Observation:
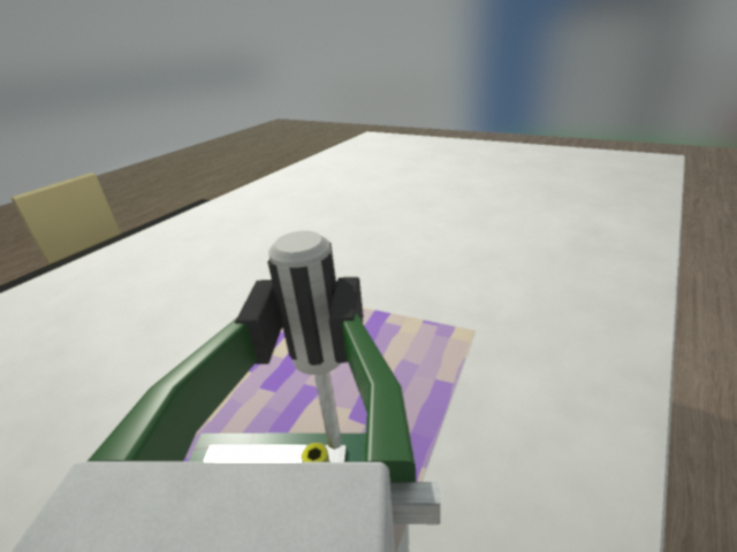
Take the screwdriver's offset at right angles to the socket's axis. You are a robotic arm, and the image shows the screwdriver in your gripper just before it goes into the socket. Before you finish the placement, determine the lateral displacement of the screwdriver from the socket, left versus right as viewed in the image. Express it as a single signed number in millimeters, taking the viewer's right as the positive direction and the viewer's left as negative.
+12 mm
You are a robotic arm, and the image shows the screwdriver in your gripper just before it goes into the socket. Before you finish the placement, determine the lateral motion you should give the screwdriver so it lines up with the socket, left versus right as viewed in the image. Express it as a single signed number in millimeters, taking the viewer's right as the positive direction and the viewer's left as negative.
-12 mm
